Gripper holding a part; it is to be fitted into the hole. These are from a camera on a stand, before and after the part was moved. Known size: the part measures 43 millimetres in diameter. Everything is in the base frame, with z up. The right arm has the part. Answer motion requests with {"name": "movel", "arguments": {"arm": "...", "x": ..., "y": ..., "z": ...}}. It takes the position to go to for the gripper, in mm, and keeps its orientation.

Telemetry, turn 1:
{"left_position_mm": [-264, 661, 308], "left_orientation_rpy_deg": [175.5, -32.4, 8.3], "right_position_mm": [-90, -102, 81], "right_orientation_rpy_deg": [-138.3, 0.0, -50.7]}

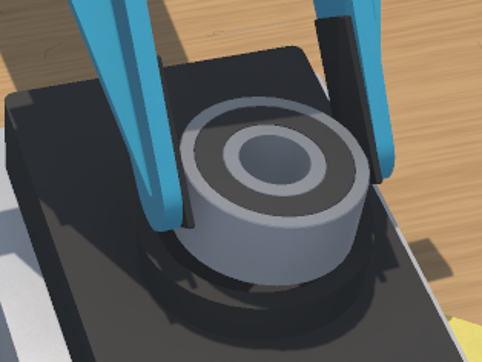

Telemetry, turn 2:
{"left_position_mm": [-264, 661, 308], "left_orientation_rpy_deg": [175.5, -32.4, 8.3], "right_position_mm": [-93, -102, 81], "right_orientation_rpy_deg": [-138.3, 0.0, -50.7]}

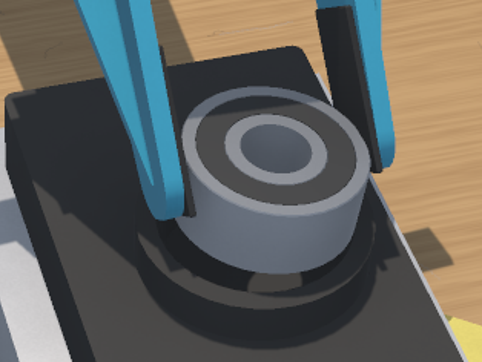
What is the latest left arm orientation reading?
[175.5, -32.4, 8.3]
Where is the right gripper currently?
[-93, -102, 81]
